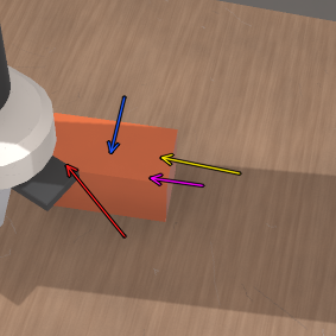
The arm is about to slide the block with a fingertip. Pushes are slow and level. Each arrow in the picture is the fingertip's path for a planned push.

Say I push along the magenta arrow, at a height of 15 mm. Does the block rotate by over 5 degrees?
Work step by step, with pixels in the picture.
The push goes from (202, 185) to (151, 178).
In the picture, it goes mostly left.
The center of mass is at (110, 167). Projected to the push's height, it's at (110, 172).
The push's line passes through the center of mass.
Pushing left, through the center of mass, slides it with almost no turn.
Answer: No
